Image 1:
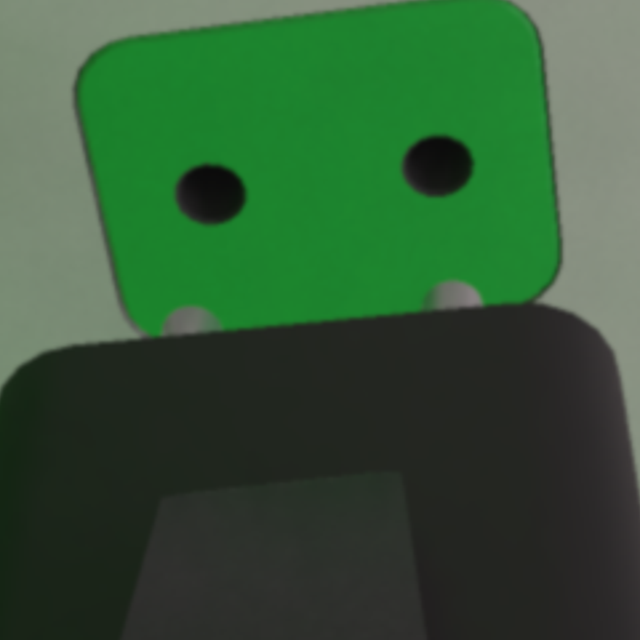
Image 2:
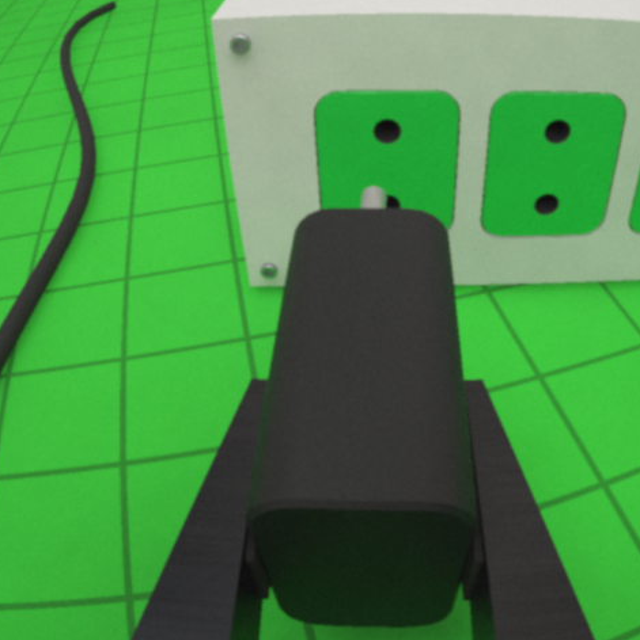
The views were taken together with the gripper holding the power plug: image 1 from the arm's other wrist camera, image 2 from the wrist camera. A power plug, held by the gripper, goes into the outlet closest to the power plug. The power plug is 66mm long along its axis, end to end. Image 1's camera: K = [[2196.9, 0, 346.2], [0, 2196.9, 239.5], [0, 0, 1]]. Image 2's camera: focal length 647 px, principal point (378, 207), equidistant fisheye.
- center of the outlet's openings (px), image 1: (323, 180)
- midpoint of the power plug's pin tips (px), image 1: (321, 315)
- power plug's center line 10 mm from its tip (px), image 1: (318, 395)
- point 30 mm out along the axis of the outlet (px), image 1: (327, 393)
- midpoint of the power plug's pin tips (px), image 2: (374, 236)
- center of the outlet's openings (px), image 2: (387, 170)
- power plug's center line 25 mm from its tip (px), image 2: (371, 334)
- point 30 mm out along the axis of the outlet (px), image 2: (389, 256)
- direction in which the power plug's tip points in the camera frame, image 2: [0.02, -0.59, 0.81]
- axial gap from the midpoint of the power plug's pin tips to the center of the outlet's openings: 24.1 mm
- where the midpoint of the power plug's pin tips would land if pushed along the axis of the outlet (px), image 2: (374, 170)
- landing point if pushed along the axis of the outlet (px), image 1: (319, 151)

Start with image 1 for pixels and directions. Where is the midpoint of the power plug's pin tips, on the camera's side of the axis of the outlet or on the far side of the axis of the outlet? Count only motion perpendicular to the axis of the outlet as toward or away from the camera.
camera's side

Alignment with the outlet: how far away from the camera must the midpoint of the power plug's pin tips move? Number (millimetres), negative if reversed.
+2.8

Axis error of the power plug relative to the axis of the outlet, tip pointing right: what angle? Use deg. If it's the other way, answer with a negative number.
+2

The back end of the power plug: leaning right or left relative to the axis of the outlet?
left

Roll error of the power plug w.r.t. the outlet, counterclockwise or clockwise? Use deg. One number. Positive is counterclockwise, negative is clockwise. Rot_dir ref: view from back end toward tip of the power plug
-1

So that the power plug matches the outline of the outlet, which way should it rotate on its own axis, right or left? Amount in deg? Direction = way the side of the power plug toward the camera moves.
left, 1°

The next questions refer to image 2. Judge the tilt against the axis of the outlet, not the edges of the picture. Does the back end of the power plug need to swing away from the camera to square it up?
No

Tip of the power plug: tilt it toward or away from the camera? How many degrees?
Away, 2°
